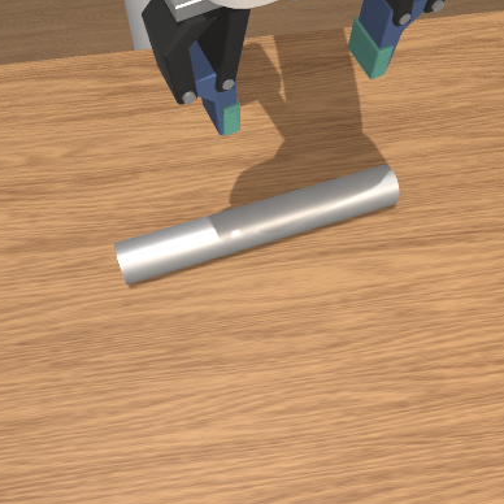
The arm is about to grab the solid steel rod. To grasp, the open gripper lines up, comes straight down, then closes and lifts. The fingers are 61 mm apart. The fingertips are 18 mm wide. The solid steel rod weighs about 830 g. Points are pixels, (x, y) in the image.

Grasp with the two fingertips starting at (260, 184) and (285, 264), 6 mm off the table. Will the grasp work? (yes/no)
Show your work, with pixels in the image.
Way in: clear.
The fingers overlap it by 21 mm from their tips.
Width at the pads: 28 mm
Once gripped, the pads press on it about 5° from head-on.
Weight: about 830 g
Center of mass: (258, 223), 10 mm horizontally from the middle of where it's gripped
The pads can hold that.
Answer: yes
